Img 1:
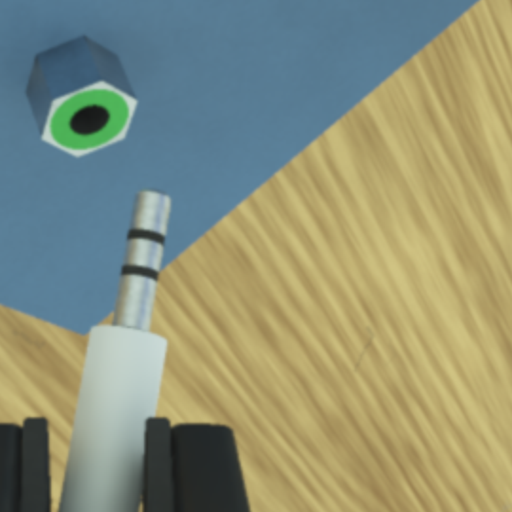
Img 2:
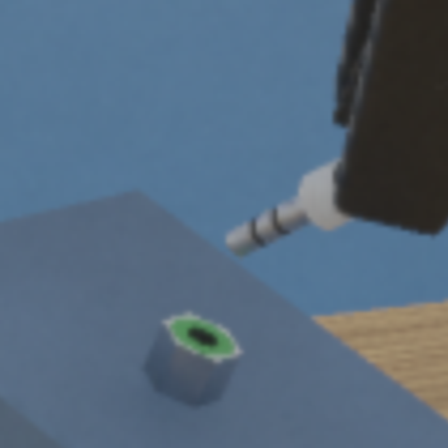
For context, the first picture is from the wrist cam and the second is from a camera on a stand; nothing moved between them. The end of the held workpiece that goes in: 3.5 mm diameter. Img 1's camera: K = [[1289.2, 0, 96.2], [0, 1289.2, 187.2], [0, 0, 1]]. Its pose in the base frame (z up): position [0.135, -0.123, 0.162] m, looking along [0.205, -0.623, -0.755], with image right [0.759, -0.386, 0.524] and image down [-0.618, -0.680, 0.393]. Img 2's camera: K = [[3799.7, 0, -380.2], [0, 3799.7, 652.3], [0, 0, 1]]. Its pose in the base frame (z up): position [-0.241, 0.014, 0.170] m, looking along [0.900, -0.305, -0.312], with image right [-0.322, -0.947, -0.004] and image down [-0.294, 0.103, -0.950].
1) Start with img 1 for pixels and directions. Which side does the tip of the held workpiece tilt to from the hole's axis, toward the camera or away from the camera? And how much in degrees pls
toward, 19°
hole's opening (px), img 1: [89, 119]
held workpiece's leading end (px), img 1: [153, 192]
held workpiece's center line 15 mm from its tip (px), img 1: [127, 346]
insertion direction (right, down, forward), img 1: [-0.27, -0.71, 0.65]
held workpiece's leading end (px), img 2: [233, 245]
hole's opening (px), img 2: [202, 337]
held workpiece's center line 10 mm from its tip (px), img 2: [295, 214]
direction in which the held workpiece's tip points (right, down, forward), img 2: [-0.61, 0.29, 0.74]
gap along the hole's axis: 11.4 mm
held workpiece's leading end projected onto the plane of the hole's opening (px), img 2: [198, 323]
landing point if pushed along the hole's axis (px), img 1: [120, 111]

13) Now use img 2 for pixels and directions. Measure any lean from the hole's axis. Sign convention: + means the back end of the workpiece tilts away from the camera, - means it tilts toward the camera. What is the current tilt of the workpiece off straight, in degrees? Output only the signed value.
-19

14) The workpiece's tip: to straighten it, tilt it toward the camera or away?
Toward, by 19°.
